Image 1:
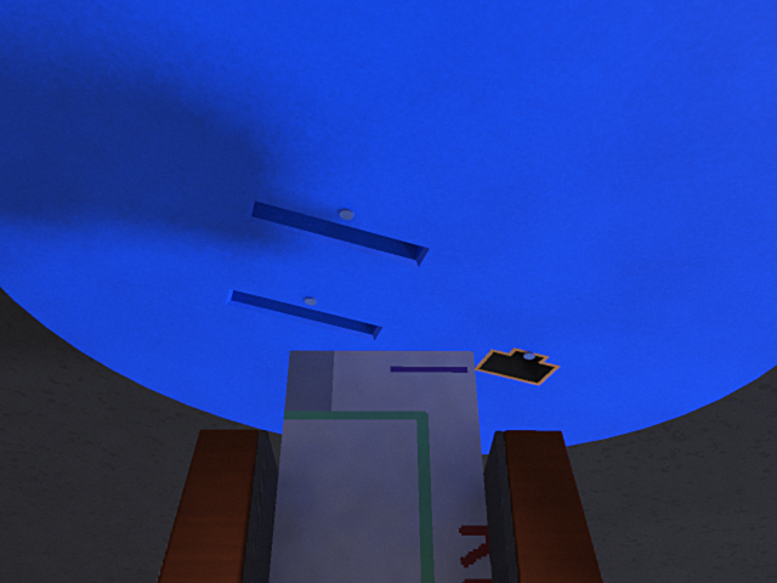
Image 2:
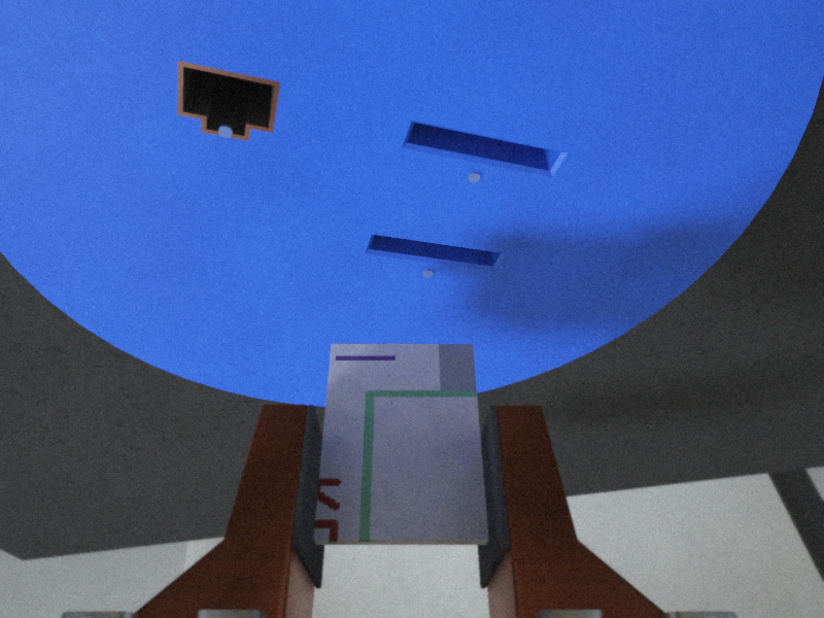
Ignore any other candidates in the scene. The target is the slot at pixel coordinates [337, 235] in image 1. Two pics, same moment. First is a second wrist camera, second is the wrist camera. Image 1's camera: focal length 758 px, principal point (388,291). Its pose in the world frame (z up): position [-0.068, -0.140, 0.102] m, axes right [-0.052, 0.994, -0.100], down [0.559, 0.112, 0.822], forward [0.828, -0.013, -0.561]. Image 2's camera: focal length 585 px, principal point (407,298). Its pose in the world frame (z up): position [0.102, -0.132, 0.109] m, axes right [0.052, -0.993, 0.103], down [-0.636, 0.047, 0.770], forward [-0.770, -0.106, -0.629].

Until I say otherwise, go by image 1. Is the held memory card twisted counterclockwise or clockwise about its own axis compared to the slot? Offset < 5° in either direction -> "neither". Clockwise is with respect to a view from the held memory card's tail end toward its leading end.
Counterclockwise
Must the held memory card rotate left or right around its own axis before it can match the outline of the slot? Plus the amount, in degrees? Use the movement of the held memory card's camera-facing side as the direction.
17° right
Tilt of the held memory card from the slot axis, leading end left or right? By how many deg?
6° left
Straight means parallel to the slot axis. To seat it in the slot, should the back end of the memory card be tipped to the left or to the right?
left
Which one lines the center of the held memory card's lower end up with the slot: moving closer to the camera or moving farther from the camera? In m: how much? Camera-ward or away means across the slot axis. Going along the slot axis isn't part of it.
0.0020 m farther
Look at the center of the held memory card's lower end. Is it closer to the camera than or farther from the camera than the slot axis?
Closer
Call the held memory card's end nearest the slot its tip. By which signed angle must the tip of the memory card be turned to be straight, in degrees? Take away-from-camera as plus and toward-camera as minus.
-3°
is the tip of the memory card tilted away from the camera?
yes
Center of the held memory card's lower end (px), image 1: (381,353)
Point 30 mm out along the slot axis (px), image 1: (305,420)
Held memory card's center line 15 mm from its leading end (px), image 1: (381,460)
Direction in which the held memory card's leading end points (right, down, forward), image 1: [0.00, -0.80, 0.60]
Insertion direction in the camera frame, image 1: [0.10, -0.82, 0.56]
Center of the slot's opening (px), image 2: (436,253)
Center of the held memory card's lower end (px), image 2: (402,346)
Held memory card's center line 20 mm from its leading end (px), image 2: (401,459)
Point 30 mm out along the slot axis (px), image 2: (462,389)
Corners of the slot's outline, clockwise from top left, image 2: (374,237), (501,255), (493,268), (369,251)
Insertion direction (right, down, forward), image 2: [-0.10, -0.77, 0.63]
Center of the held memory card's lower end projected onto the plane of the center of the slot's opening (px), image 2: (392,260)
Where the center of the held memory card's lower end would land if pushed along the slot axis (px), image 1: (396,235)
